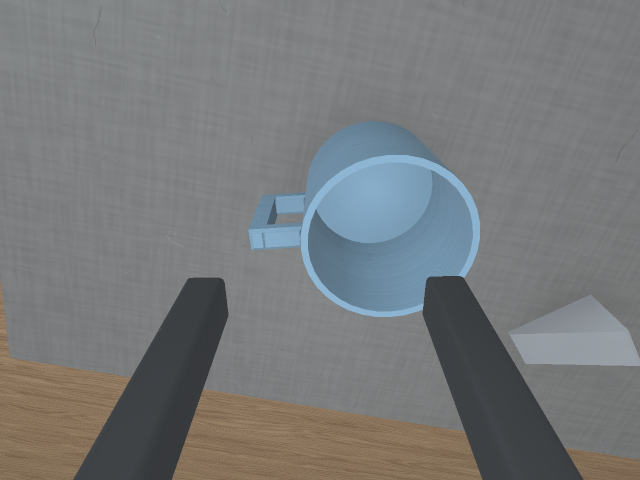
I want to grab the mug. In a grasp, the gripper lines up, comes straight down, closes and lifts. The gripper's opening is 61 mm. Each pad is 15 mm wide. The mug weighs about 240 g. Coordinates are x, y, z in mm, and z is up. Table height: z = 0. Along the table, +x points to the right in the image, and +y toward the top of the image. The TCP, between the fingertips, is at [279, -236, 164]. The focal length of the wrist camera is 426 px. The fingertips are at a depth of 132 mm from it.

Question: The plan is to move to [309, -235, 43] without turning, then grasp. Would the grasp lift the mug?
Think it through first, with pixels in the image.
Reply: Open fingertips: [323, 179] and [431, 178]
Their height above the table: 43 mm
Way in: a finger hits the mug at [472, 219].
Answer: No.

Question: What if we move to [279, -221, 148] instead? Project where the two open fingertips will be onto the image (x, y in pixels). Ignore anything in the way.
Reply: [233, 233] and [417, 232]

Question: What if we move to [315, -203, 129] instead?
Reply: [341, 164] and [515, 163]

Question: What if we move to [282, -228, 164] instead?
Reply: [236, 276] and [438, 275]

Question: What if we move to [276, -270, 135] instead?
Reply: [243, 329] and [393, 329]

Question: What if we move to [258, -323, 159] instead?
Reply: [197, 470] and [346, 469]

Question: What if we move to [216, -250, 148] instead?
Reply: [66, 304] and [235, 303]

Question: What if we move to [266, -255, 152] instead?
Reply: [202, 323] and [374, 322]

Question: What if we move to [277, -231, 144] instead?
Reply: [231, 253] and [406, 252]
